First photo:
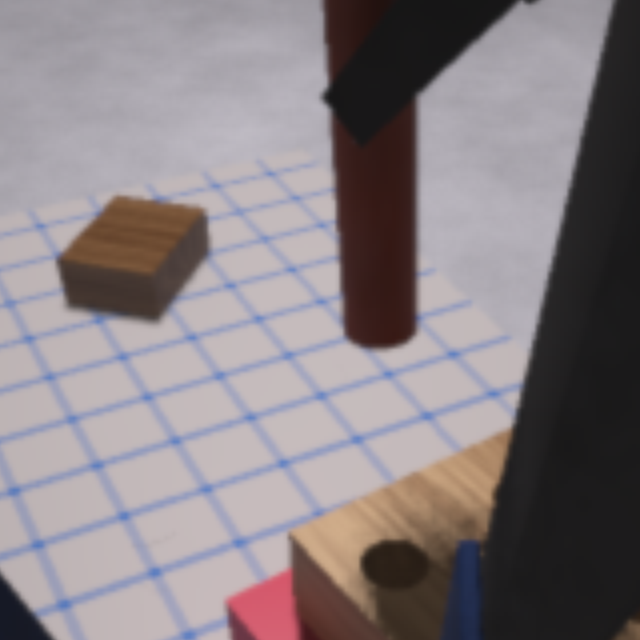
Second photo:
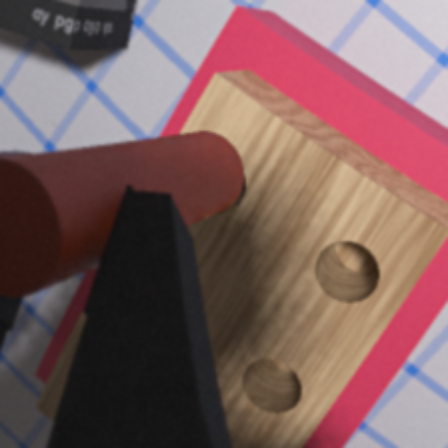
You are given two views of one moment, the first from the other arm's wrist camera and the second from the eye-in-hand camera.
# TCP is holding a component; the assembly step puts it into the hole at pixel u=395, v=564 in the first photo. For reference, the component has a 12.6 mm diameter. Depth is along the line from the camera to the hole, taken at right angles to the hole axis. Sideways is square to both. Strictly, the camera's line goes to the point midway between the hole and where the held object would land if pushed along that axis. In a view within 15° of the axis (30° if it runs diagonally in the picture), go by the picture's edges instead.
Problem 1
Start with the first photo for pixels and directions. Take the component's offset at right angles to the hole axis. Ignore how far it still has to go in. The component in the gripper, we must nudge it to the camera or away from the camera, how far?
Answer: To the camera, 16 mm.
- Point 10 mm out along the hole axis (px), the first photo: [396, 525]
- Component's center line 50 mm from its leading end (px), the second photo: [19, 224]
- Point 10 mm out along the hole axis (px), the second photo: [198, 190]
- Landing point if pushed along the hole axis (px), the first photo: [376, 507]
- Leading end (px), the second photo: [205, 172]
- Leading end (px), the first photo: [380, 329]
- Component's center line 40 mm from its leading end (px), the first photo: [372, 66]
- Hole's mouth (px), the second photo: [215, 182]
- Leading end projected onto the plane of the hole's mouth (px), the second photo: [275, 140]
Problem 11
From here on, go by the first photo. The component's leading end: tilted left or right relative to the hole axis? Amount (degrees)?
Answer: Right, 2.9 degrees
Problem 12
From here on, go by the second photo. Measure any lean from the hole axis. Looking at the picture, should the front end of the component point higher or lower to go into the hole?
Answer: higher
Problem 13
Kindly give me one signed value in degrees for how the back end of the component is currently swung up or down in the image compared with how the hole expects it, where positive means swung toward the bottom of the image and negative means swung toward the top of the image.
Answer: -2.8°
